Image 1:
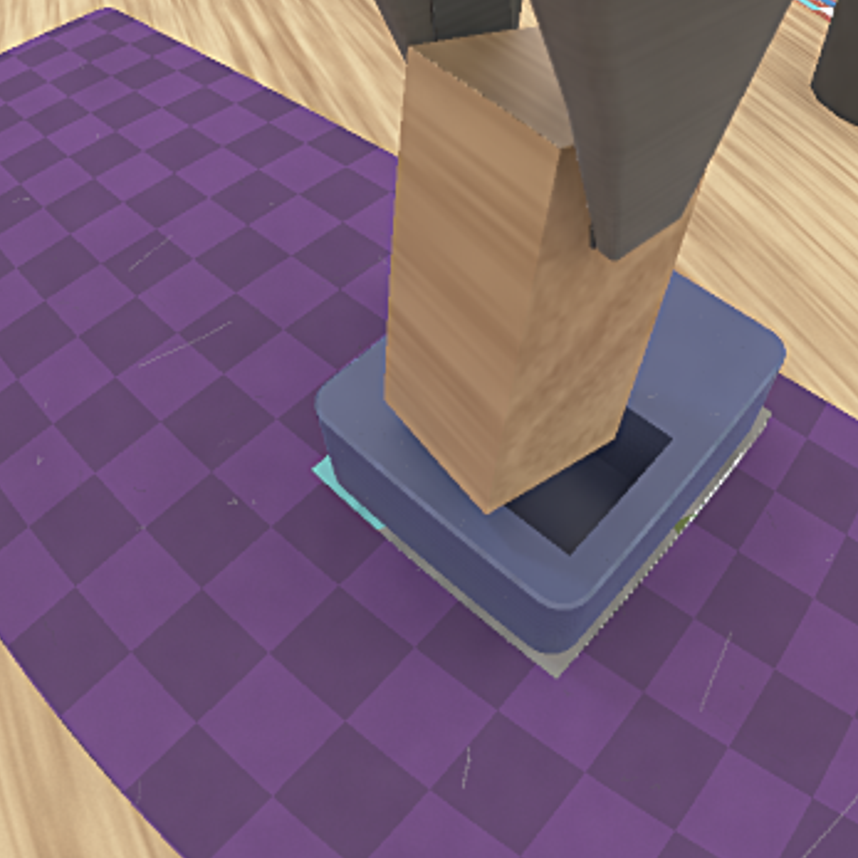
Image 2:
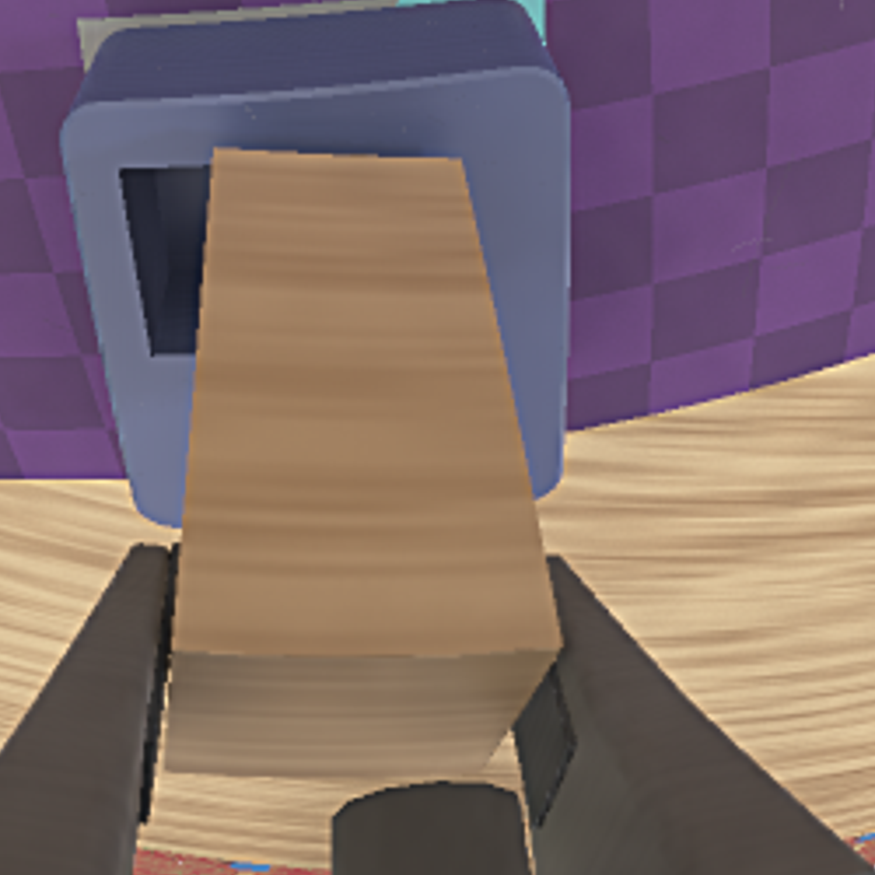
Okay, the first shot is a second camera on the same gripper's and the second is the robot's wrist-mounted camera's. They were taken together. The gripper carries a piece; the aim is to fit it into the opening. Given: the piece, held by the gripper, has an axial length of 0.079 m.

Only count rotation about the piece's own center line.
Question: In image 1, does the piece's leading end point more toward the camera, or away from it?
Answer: away
